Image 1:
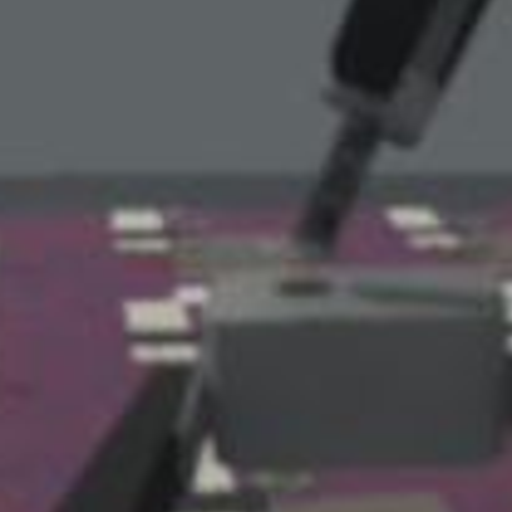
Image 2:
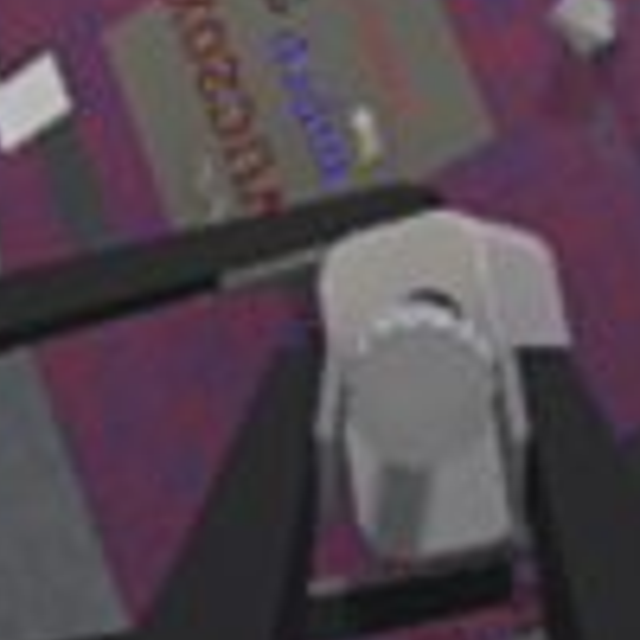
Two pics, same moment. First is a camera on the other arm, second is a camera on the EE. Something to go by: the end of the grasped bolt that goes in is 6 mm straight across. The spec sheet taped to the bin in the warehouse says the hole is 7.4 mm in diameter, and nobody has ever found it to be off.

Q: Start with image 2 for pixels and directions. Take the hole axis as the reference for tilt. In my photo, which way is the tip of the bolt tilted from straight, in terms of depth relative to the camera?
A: Away from the camera
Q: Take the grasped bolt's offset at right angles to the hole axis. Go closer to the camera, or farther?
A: Farther.
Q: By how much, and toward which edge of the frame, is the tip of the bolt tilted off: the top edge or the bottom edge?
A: 15° toward the top edge
